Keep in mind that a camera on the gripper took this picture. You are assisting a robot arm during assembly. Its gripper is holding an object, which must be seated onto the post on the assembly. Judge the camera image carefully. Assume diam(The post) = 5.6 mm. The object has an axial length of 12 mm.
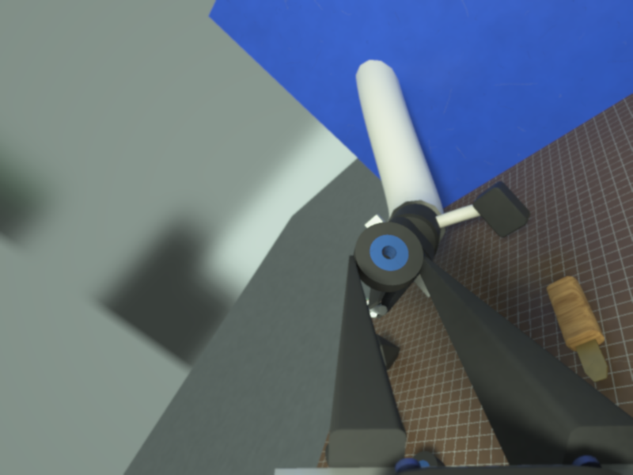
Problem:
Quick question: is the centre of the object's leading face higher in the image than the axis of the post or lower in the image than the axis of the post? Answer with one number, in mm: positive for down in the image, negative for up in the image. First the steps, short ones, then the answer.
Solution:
Leading end at [384, 261], post at [383, 310]
Gap along the axis ≈ 28.5 mm
Pushed straight on, it lands at [373, 264]
Its miss has a component of 46.0 px up in the image
Scale that way ≈ 1.74 px/mm
Offset = 46.0 / 1.74 = 26.4 mm
=> -26.4
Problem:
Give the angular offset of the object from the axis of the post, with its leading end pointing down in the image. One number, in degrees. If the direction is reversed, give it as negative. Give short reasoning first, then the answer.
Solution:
Leading end at [384, 261]
10 mm back along its center line: [388, 254]
If it were straight, that would be at [389, 260]
The difference has a component of 6.0 px up in the image
At about 2.04 px/mm, that's 6.0 / 2.04 = 2.9 mm
Its back end leans asin(2.9 / 10) = 17° that way, so its leading end points down in the image
=> +17
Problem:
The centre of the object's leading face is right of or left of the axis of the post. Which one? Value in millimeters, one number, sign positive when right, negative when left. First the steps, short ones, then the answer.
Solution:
Leading end at [384, 261], post at [383, 310]
Gap along the axis ≈ 28.5 mm
Pushed straight on, it lands at [373, 264]
Its miss has a component of 9.0 px left
Scale that way ≈ 1.7 px/mm
Offset = 9.0 / 1.7 = 5.3 mm
=> -5.3
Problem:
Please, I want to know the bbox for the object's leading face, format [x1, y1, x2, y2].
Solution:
[352, 232, 416, 292]
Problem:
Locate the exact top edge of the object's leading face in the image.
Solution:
[382, 232]
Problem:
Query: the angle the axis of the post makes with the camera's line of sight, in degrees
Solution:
14
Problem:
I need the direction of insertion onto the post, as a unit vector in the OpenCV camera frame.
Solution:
[-0.07, 0.12, 0.99]
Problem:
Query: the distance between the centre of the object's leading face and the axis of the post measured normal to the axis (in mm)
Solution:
27.0
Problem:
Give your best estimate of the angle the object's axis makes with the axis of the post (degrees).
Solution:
17
